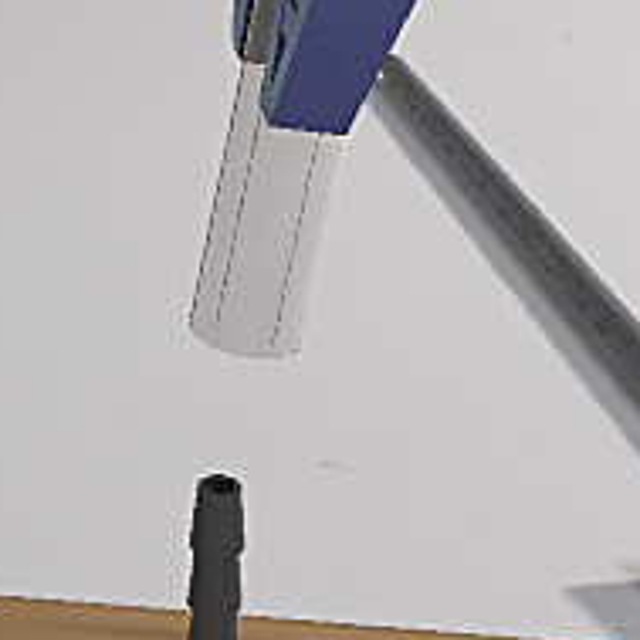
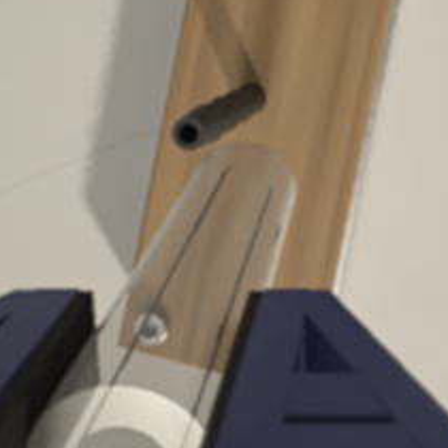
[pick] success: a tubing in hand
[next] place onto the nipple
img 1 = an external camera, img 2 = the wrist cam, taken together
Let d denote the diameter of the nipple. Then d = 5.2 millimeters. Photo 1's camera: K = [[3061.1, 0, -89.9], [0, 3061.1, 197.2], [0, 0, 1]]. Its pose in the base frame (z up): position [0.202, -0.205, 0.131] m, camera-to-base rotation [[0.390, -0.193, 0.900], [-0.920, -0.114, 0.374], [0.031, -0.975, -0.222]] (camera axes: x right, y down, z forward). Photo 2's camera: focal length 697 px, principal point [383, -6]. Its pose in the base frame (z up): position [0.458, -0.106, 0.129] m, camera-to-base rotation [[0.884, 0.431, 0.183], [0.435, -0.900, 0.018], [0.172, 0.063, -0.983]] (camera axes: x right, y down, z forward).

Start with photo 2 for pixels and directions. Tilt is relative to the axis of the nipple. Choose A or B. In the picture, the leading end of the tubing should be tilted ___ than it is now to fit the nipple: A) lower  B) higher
A
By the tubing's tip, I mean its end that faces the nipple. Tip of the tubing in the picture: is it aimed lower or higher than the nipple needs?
higher
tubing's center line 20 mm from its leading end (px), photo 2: [193, 306]
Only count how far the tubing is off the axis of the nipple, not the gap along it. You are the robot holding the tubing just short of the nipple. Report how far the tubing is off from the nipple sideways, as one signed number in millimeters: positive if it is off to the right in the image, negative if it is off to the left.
+10 mm
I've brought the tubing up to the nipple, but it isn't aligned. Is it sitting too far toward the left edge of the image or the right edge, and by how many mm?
The right edge, 10 mm
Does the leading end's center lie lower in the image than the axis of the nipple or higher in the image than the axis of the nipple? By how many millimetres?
3 mm lower
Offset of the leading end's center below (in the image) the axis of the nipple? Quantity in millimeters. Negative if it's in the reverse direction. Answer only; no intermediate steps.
+3
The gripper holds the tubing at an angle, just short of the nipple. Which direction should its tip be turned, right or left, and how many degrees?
Right, 5 degrees
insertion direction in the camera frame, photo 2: [0.09, -0.01, 1.00]
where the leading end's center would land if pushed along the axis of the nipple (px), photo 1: [239, 426]
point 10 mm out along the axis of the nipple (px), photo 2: [152, 153]
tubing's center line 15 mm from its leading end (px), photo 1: [275, 187]
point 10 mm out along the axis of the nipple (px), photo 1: [223, 393]
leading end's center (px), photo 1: [244, 335]
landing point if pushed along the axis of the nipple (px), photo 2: [269, 163]
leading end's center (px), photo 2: [245, 187]
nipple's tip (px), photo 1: [219, 486]
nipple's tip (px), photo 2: [188, 133]
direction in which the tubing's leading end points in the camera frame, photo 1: [-0.15, 0.91, 0.38]
